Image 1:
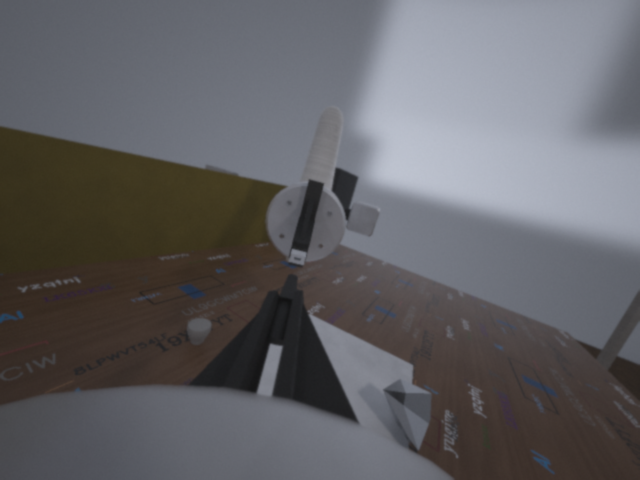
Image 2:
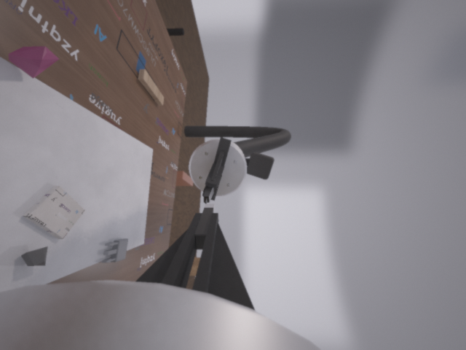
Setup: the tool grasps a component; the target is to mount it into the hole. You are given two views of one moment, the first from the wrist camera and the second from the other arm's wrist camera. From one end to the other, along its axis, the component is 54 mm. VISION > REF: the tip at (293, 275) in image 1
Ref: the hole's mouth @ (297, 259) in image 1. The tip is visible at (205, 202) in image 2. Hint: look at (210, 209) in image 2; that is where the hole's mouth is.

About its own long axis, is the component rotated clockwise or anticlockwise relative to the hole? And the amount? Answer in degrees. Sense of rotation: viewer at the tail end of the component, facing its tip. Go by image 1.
Can't tell exactly from this view: somewhere between 10° clockwise and 26° anticlockwise. I'd look again from closer, or from another side.
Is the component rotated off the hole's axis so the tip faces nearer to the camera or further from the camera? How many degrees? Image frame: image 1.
0°
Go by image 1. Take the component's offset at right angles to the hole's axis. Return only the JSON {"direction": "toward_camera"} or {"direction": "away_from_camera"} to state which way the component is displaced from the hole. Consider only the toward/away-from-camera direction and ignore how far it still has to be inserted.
{"direction": "away_from_camera"}
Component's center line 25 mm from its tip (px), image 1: (287, 298)
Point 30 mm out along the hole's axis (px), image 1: (291, 281)
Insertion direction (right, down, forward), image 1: [0.00, -0.28, 0.96]
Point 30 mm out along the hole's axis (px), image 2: (214, 193)
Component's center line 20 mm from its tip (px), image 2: (208, 192)
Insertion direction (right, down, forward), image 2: [0.00, 0.27, -0.96]
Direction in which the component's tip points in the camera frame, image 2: [0.00, 0.26, -0.96]
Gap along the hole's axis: 0.0116 m
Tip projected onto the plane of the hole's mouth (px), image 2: (202, 209)
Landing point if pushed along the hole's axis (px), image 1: (295, 266)
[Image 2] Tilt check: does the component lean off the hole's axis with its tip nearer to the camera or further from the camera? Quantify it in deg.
0°
